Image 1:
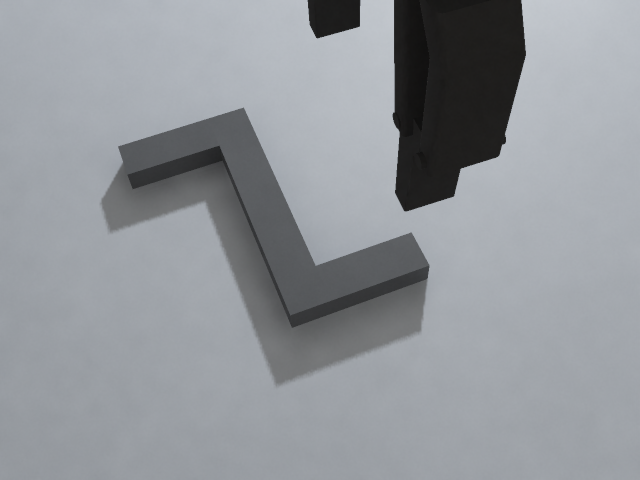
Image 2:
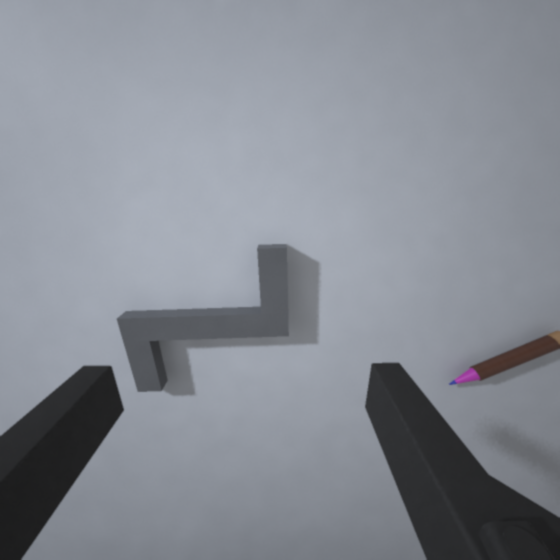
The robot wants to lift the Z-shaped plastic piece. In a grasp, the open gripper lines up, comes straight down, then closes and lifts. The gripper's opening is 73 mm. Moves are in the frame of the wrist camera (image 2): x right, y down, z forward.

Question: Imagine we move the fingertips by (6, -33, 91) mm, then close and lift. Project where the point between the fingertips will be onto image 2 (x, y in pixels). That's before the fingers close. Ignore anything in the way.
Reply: (273, 277)

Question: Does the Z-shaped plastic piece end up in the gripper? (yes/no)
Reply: yes
